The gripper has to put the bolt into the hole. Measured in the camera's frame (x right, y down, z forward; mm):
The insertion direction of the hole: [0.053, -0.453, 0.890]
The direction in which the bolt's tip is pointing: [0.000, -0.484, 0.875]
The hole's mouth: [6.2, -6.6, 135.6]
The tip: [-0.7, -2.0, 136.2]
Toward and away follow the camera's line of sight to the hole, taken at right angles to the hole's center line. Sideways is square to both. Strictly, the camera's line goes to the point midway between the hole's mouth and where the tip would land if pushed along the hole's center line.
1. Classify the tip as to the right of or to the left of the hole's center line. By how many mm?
left, 7 mm

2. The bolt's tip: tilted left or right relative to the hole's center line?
left

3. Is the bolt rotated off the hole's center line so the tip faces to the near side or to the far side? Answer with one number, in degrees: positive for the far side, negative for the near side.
-2

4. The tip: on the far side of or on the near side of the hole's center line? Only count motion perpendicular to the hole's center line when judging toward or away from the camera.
far side
